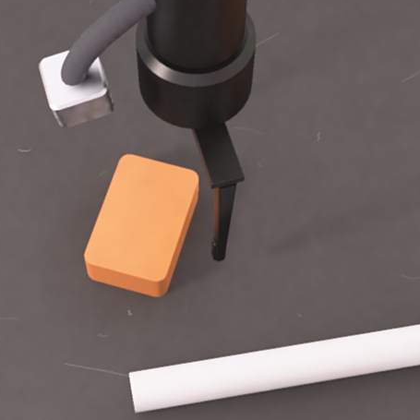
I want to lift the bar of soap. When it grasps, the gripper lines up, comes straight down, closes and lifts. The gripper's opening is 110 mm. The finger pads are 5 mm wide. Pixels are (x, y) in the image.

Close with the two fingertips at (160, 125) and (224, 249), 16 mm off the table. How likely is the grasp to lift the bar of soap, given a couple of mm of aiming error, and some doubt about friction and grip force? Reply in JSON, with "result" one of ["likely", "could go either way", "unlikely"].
{"result": "unlikely"}
